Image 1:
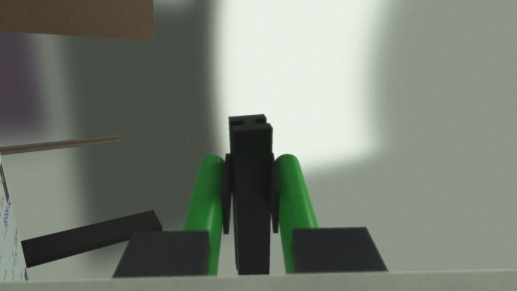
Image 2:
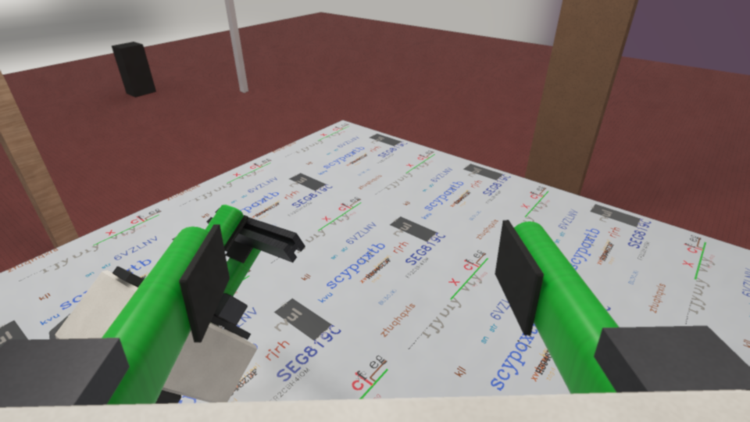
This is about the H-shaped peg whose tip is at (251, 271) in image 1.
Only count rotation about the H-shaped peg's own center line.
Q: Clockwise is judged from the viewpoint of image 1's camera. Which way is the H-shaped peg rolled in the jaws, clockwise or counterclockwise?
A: counterclockwise
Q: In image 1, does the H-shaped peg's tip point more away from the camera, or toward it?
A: away
